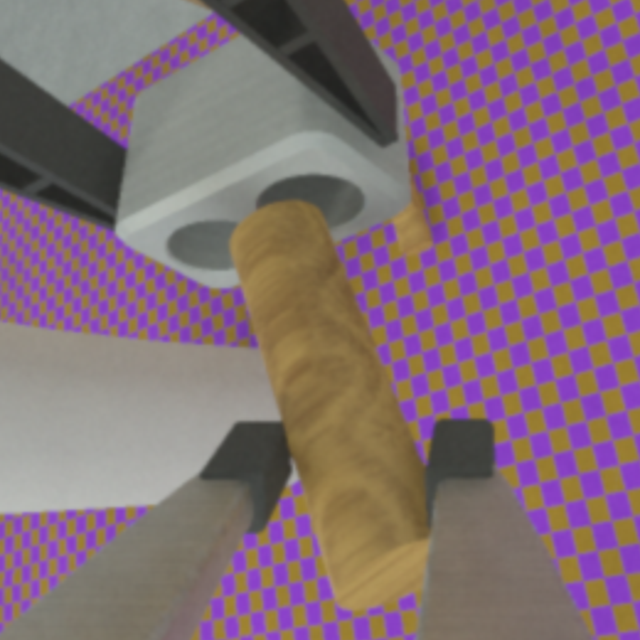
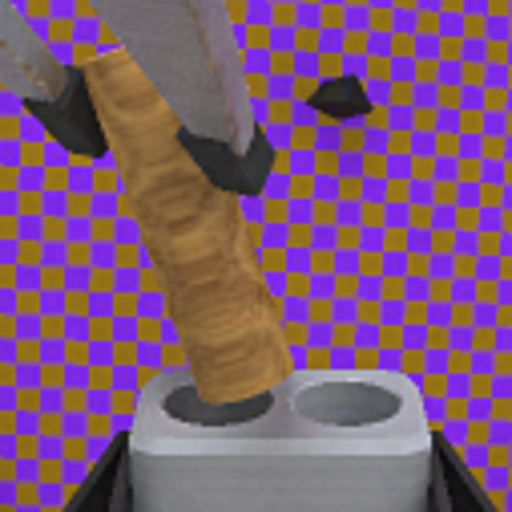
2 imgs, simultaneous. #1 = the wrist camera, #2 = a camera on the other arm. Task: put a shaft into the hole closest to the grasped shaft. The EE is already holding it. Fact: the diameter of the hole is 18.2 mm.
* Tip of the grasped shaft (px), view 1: (278, 235)
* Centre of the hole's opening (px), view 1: (312, 205)
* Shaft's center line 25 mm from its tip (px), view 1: (322, 360)
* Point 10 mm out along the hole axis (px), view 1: (312, 257)
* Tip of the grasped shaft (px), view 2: (247, 380)
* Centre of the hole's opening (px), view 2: (216, 400)
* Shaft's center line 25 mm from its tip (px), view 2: (197, 238)
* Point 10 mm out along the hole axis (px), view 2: (215, 345)
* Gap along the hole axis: 4.9 mm
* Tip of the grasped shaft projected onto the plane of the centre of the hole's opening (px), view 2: (247, 407)
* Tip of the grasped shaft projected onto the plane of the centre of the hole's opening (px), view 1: (278, 210)

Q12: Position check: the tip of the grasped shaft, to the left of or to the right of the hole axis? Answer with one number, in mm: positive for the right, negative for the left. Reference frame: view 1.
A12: -5.8

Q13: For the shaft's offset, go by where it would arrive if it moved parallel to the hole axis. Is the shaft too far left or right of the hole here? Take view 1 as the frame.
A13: left

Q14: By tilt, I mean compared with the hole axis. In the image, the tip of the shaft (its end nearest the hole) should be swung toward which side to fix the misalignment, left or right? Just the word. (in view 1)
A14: right

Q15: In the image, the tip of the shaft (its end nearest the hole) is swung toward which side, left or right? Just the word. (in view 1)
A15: left

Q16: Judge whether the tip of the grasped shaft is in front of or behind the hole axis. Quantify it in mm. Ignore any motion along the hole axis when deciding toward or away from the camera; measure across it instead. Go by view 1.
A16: Behind, 1.4 mm

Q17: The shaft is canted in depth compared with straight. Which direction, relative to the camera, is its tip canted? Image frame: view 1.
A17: Away from the camera

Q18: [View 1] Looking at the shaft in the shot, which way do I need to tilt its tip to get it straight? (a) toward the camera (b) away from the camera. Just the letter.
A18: a

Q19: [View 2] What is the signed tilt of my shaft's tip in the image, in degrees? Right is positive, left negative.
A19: 17.9°

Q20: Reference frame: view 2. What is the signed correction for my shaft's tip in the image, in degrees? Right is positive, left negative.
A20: -17.9°
